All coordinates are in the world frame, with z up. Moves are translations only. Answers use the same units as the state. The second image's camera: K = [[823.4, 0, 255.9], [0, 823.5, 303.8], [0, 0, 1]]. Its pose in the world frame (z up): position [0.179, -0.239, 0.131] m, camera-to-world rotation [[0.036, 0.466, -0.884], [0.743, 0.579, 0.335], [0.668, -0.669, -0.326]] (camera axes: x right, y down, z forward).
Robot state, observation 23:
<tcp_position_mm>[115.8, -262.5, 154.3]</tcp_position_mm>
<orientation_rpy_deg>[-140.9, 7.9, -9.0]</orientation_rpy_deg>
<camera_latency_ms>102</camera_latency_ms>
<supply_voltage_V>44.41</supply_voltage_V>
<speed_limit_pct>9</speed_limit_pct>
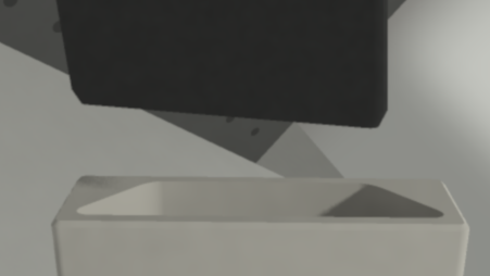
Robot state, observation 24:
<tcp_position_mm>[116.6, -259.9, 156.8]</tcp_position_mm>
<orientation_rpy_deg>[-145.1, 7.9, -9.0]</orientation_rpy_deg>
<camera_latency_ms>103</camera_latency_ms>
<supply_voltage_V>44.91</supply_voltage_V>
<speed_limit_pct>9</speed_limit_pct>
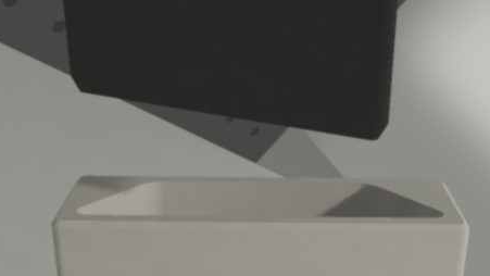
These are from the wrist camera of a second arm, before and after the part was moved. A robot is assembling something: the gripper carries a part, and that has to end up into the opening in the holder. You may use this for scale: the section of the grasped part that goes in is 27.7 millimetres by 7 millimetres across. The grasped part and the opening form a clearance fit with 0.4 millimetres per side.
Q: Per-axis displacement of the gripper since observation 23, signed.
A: [0.8, 2.6, 2.5]

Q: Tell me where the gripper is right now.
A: [116.6, -259.9, 156.8]

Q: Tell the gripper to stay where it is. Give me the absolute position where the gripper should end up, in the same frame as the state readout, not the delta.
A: [116.6, -259.9, 156.8]
